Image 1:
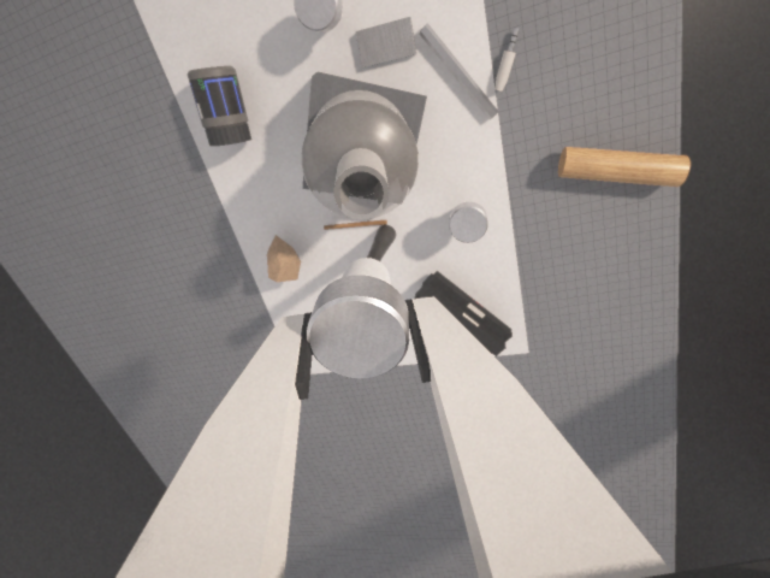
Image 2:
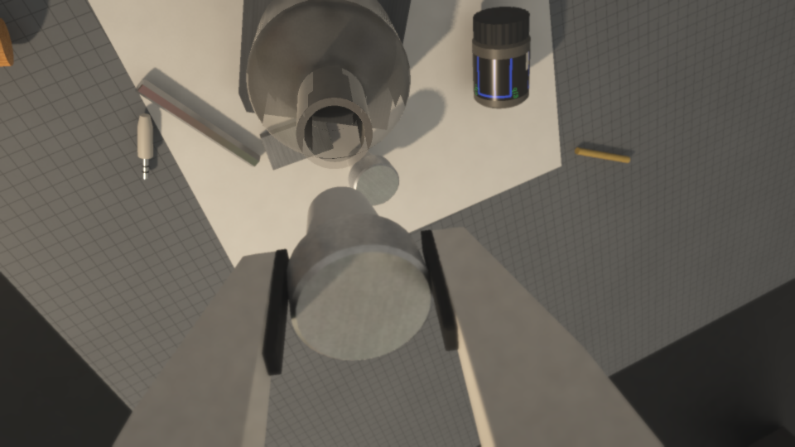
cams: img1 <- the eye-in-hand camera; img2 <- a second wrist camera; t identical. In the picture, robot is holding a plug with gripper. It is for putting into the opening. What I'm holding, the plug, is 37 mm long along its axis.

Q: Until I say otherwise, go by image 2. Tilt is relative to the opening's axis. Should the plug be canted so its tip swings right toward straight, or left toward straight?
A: Right
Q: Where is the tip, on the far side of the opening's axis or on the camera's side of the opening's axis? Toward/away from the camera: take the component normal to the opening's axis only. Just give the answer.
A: camera's side
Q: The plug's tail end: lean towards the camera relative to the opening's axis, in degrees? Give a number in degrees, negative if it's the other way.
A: -1
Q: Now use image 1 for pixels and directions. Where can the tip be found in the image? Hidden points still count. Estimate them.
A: [366, 278]
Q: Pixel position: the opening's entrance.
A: [361, 193]
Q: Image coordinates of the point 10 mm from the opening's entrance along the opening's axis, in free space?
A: [361, 200]
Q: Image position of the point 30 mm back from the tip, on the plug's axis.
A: [359, 327]
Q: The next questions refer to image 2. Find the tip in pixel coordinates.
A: [339, 215]
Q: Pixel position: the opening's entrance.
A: [334, 134]
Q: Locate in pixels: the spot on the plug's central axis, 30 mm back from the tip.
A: [359, 288]
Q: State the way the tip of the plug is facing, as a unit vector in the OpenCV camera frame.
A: [-0.21, -0.51, 0.83]
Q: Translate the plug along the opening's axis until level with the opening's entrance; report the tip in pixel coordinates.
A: [331, 113]
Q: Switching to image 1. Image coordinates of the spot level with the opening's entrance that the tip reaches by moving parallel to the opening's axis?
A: [363, 209]
